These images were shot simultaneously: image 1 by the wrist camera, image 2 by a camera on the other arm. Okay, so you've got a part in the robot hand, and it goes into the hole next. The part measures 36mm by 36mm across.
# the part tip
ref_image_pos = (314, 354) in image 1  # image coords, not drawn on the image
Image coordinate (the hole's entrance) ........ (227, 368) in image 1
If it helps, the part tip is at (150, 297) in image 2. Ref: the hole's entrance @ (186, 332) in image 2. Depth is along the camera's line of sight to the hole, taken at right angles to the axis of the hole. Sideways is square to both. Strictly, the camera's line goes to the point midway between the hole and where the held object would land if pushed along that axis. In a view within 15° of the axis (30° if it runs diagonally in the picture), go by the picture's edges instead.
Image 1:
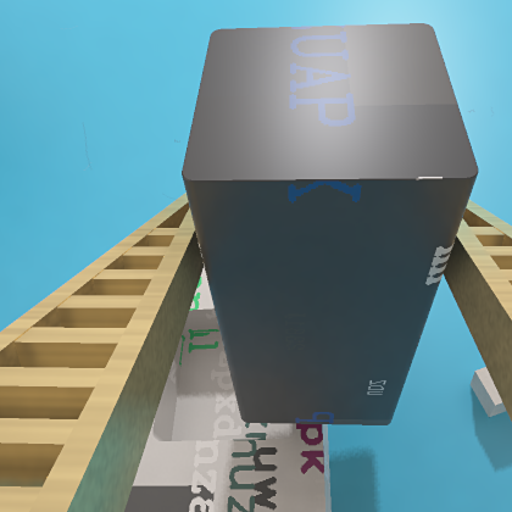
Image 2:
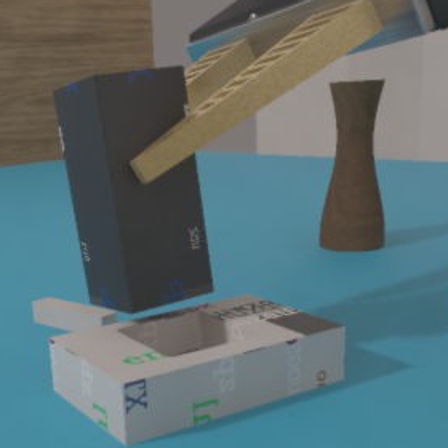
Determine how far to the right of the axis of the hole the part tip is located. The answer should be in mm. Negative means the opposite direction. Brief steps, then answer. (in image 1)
Tip at (314, 354), hole at (227, 368)
Gap along the axis ≈ 7.3 mm
Pushed straight in, it lands at (316, 365)
Its miss has a component of 83.9 px to the right
Scale that way ≈ 3.68 px/mm
Offset = 83.9 / 3.68 = 22.8 mm
=> 22.8
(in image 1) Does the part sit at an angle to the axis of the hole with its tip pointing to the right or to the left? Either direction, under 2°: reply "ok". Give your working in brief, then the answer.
Tip at (314, 354)
50 mm back along its center line: (318, 229)
If it were straight, that would be at (288, 242)
The difference has a component of 33.6 px to the right
At about 5.36 px/mm, that's 33.6 / 5.36 = 6.3 mm
Its tail end leans asin(6.3 / 50) = 7° that way, so its tip points to the left
=> Left
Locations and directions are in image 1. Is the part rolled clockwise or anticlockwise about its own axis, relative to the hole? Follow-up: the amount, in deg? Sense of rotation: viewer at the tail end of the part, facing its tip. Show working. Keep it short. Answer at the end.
Across its tip, its midline runs from (245, 353) to (384, 355)
Matched to the hole, that would run from (245, 354) to (384, 354)
So it's rolled about 1° clockwise
=> 1° clockwise
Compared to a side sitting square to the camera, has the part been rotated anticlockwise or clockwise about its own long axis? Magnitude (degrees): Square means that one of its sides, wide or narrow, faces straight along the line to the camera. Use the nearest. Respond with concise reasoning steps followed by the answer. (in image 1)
Across its tip, its midline runs from (245, 353) to (384, 355)
Square to the camera, that would run from (245, 350) to (385, 358)
So it's rolled about 3° anticlockwise
=> 3° anticlockwise
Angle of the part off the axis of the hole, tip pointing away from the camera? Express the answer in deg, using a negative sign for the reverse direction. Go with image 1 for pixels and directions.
0
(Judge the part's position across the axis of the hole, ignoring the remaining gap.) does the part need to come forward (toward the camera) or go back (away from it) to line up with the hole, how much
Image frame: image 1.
back, 9.6 mm
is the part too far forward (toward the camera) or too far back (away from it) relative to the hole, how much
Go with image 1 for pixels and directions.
too far forward, 9.6 mm
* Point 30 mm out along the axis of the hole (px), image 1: (198, 317)
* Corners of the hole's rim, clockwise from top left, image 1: (170, 311), (295, 303), (296, 438), (151, 441)
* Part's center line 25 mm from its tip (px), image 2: (140, 232)
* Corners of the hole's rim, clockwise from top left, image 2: (113, 329), (200, 310), (262, 334), (169, 358)
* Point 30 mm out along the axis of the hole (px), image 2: (183, 248)
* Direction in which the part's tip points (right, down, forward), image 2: [0.16, 0.96, 0.23]
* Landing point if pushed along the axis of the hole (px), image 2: (151, 316)
